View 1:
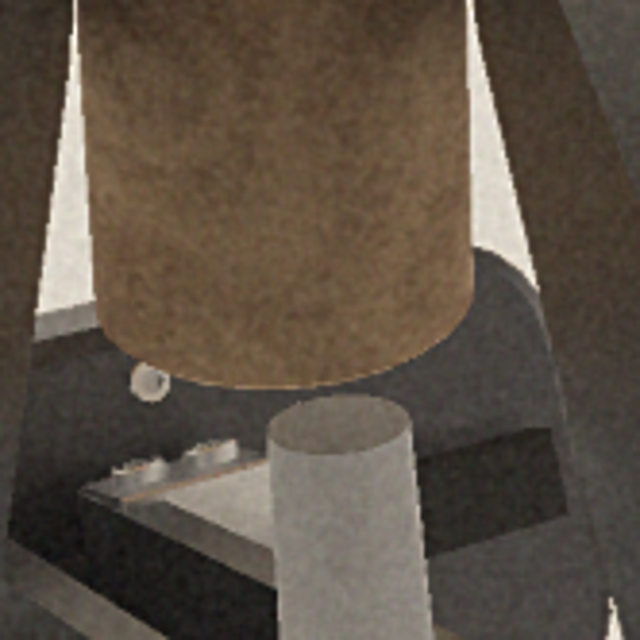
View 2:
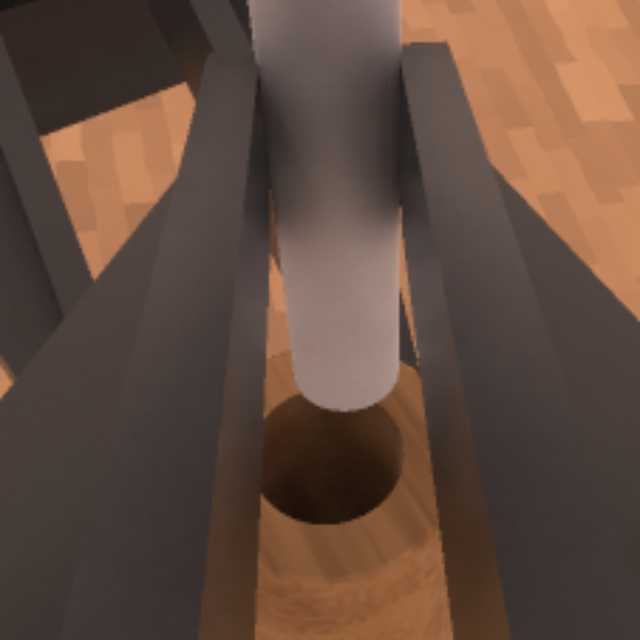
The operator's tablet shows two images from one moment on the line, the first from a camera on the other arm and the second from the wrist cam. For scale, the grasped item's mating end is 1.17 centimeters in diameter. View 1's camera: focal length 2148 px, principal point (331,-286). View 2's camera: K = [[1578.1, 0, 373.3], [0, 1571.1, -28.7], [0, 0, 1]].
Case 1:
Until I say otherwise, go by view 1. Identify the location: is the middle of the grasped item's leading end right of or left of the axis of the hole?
right

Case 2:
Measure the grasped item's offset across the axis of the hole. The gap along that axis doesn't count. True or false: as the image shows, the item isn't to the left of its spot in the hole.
True

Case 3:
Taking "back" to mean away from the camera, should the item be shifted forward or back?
back

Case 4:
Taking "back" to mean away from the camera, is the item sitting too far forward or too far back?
too far forward

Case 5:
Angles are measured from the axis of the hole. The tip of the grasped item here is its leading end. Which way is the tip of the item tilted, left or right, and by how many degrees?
Left, 2.5 degrees

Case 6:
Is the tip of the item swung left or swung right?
It's swung left.

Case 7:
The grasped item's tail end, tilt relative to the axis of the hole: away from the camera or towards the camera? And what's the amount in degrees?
towards, 7.6 deg

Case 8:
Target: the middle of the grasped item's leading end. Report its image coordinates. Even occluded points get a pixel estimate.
(338,424)

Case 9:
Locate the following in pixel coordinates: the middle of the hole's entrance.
(284,294)

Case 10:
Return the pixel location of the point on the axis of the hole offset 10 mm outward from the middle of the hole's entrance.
(290,433)

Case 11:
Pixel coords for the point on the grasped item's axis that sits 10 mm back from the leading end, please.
(350,571)

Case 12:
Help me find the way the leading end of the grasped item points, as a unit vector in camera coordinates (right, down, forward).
[-0.08, -0.99, -0.08]

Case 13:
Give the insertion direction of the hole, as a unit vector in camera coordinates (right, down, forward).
[-0.04, -0.98, -0.21]

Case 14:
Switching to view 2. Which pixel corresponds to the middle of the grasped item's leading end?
(346,370)

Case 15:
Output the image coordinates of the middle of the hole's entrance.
(327,453)

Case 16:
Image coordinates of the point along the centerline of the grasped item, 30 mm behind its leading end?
(330,106)

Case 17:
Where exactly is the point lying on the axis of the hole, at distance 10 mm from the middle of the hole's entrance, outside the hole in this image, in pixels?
(323,391)

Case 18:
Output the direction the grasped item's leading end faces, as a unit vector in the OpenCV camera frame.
[0.03, 0.84, 0.55]

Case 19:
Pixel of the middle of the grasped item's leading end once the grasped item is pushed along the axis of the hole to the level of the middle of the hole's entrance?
(348,421)

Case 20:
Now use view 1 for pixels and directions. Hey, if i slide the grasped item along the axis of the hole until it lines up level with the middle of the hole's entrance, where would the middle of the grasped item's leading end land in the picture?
(333,308)

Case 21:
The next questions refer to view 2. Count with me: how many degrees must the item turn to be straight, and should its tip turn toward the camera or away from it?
7.9 degrees, away from the camera.

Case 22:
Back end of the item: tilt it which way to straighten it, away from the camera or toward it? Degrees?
Toward the camera, 7.9°
